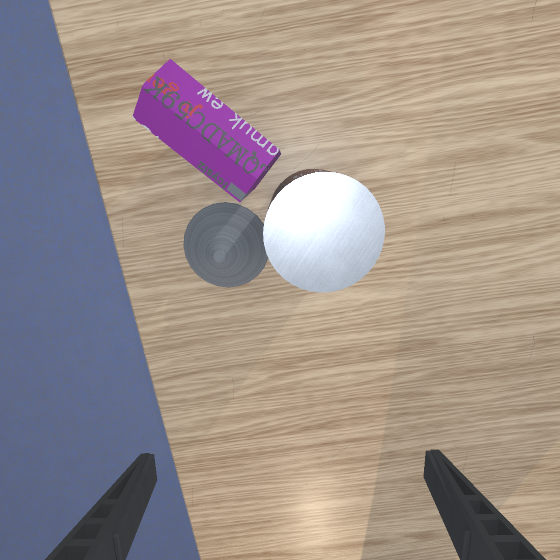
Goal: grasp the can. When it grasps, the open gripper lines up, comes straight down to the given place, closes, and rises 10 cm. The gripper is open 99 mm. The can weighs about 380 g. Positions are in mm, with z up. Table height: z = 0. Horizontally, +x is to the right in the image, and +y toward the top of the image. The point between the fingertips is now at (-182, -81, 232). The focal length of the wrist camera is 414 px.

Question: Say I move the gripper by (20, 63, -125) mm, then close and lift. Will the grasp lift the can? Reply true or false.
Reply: true

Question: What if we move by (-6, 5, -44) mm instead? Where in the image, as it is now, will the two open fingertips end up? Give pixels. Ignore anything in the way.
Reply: (171, 390) and (382, 387)

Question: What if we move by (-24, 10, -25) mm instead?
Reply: (114, 405) and (348, 402)

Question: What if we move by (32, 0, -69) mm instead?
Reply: (254, 375) and (442, 372)
